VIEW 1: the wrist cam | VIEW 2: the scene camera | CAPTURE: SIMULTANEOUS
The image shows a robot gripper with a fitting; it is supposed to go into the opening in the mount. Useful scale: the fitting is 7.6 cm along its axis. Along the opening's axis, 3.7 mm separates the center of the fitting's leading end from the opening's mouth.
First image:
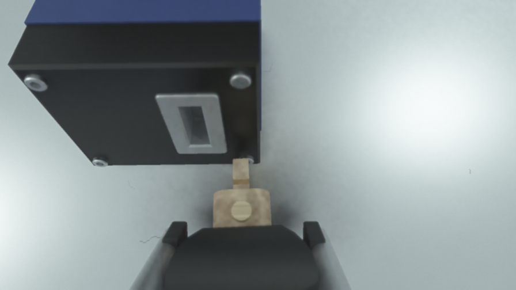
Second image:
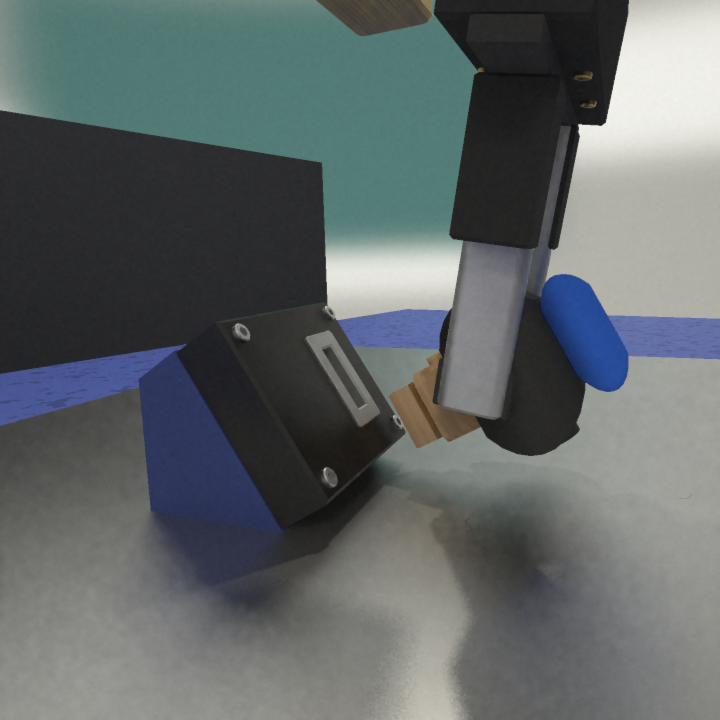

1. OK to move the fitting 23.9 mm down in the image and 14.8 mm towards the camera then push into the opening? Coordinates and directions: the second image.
Not yet. That move goes the wrong way. Swing the fitting's rear end 3 deg up in the image and 2 deg towards the camera, pivoting on its tip. Shift the fitting 23.9 mm up in the image and 14.8 mm towards the camera. Then push it straight in.
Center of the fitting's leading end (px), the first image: x=241, y=170
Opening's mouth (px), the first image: x=195, y=128
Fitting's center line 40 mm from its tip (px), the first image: x=244, y=277
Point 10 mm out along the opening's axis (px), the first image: x=192, y=153
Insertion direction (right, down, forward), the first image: [-0.01, -0.85, 0.52]
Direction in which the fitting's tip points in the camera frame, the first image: [-0.04, -0.88, 0.47]
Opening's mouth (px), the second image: x=345, y=376
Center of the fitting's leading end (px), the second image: x=404, y=420
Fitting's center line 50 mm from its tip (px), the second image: x=532, y=355
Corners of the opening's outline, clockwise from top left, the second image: x=322, y=348, x=331, y=345, x=367, y=402, x=359, y=408
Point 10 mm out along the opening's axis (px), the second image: x=367, y=361
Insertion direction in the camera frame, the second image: [-0.76, 0.50, 0.41]
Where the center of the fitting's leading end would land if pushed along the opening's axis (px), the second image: x=396, y=425
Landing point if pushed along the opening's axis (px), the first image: x=241, y=161

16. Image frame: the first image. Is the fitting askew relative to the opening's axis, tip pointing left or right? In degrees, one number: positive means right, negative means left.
-2

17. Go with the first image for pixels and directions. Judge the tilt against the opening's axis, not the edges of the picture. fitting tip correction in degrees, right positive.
2
